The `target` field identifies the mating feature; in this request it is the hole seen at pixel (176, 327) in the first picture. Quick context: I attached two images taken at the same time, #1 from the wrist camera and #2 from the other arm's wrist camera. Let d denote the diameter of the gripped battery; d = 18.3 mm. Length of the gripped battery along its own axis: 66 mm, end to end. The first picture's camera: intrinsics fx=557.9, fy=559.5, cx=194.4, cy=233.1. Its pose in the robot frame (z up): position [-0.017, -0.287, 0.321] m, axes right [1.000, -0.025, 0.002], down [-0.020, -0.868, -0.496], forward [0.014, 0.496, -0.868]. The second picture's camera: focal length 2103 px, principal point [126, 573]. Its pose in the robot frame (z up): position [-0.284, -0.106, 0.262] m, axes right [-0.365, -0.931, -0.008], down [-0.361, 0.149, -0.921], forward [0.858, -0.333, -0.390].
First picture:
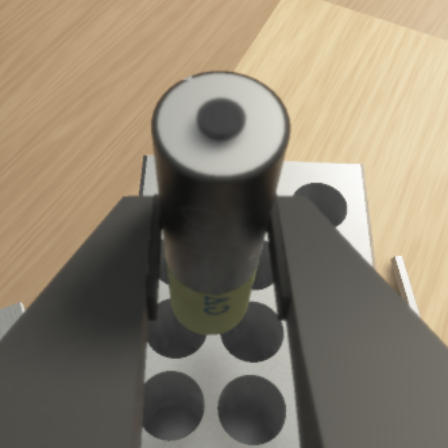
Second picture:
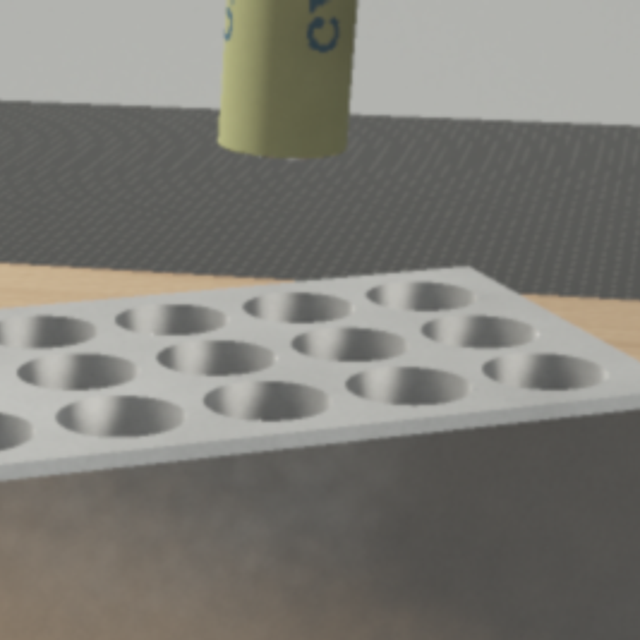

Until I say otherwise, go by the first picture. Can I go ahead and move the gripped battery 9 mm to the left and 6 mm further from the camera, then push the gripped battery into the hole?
No. Tilt the gripped battery's tail end 3 degrees further from the camera, pivoting on its tip. Then make that move, and push it straight in.
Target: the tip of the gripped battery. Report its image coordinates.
[209, 297]
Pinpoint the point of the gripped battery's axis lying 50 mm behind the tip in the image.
[216, 183]
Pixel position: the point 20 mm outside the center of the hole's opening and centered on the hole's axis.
[173, 300]
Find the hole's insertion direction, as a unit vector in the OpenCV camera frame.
[0.00, 0.50, 0.87]
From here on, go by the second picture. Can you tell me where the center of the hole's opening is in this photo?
[267, 400]
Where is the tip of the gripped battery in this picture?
[282, 147]
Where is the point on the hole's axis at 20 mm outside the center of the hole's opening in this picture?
[270, 265]
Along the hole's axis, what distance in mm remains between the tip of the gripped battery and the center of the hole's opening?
35 mm
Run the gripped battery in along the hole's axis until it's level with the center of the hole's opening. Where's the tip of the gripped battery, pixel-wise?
[277, 378]
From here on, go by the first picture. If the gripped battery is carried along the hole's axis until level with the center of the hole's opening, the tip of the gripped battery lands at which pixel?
[206, 345]
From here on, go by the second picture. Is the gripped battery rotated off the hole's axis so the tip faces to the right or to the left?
left
